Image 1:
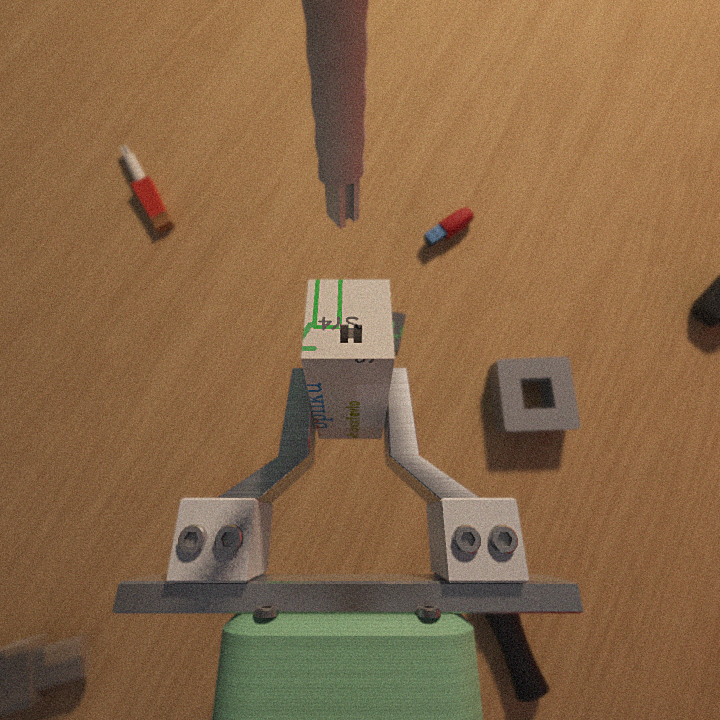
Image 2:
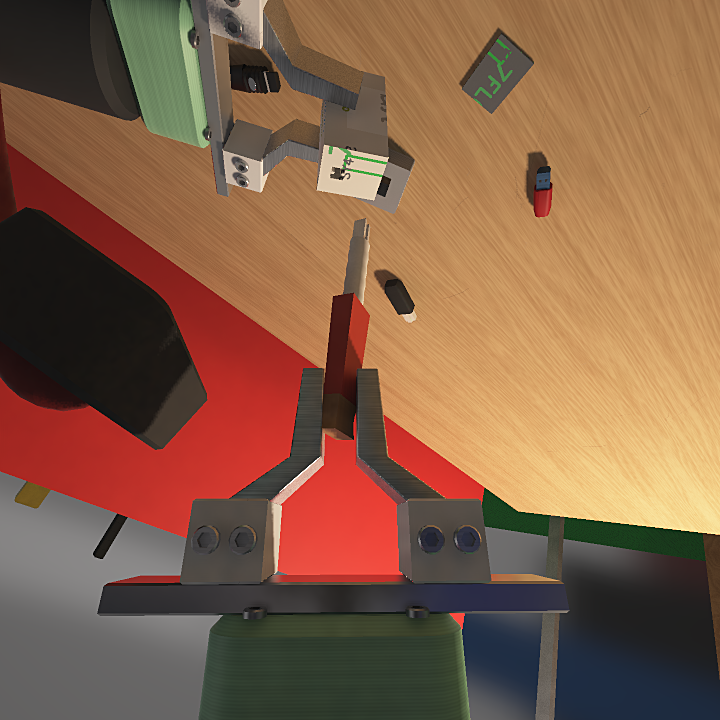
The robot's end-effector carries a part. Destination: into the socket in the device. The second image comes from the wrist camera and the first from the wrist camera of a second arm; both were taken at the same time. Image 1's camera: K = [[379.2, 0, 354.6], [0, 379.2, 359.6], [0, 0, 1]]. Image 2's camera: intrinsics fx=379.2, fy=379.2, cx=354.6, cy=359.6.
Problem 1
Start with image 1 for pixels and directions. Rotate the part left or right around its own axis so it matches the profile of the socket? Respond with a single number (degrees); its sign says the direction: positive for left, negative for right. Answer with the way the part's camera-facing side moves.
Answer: 36.1

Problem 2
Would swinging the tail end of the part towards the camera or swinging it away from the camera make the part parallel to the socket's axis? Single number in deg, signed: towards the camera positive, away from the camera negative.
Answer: -6.0

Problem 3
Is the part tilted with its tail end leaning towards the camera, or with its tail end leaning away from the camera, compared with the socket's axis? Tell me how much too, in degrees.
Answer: Towards, 6.0°

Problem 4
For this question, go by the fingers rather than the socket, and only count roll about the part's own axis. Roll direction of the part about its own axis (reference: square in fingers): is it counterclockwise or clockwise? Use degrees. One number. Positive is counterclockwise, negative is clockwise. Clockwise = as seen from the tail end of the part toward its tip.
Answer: 24.9

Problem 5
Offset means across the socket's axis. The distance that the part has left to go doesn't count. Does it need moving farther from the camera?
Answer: No.

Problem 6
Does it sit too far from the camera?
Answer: Yes.

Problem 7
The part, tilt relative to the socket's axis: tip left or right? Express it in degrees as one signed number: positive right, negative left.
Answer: 0.0

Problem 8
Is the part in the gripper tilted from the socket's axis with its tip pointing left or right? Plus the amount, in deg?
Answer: 0.0°
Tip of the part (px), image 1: (343, 217)
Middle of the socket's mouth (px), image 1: (350, 333)
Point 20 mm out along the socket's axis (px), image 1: (349, 265)
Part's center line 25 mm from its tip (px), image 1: (337, 59)
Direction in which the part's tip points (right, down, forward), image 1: [0.00, 0.45, 0.89]
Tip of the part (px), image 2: (362, 223)
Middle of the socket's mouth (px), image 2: (337, 173)
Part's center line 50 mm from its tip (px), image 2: (346, 352)
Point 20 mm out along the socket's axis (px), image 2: (336, 215)
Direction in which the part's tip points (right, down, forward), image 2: [0.10, -0.91, 0.41]
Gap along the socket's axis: 23 mm
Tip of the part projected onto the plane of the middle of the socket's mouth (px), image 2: (362, 175)
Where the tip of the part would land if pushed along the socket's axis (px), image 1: (345, 302)
